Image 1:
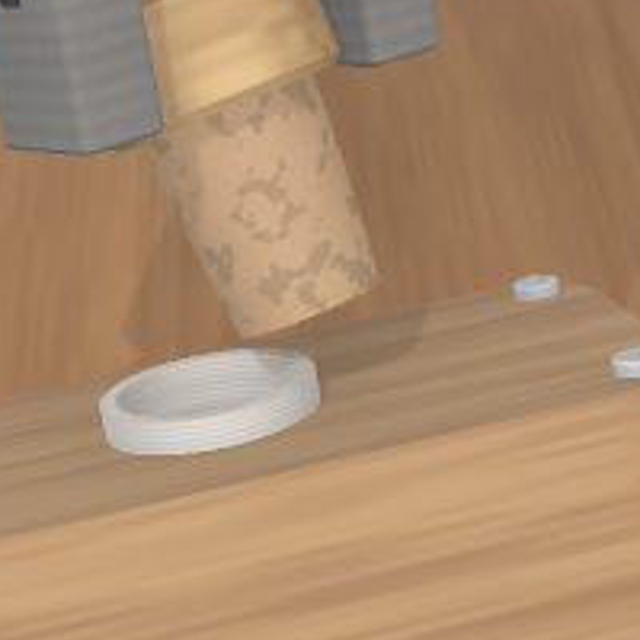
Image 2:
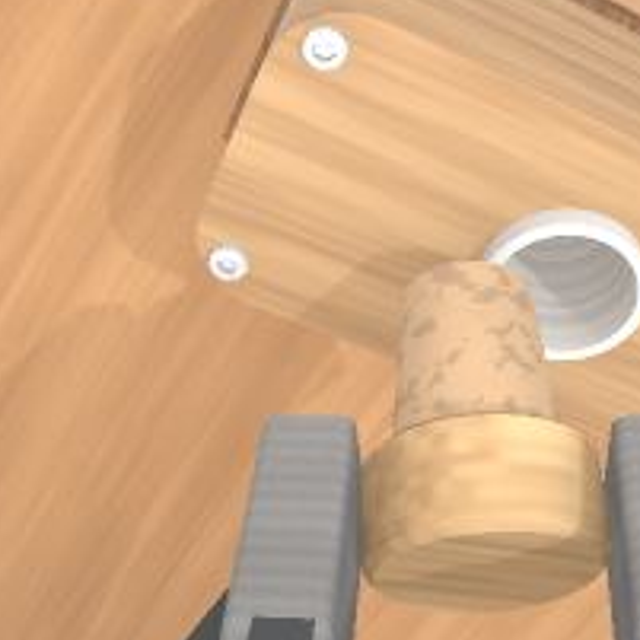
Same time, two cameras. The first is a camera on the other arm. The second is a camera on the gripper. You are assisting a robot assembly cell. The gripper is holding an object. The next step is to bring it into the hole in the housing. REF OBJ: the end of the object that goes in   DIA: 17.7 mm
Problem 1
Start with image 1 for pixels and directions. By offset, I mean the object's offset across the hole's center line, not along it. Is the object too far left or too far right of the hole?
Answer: right

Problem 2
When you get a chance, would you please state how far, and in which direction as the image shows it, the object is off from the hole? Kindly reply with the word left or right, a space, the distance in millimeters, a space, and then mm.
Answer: right 11 mm

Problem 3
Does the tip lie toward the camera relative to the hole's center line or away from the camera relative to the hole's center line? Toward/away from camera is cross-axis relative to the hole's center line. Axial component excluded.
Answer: Away

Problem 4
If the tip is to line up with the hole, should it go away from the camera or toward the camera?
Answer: Toward

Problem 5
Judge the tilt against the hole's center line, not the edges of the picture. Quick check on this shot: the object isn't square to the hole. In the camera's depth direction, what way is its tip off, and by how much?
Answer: Toward the camera, 10°
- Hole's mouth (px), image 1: [207, 384]
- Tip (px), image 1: [310, 308]
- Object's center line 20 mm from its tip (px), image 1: [232, 120]
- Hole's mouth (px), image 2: [565, 295]
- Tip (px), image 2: [466, 301]
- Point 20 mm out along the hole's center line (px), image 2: [577, 413]
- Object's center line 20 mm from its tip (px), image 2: [478, 454]
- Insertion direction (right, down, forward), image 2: [0.00, -0.63, 0.77]
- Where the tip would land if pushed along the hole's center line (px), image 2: [466, 278]
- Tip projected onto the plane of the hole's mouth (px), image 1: [317, 349]
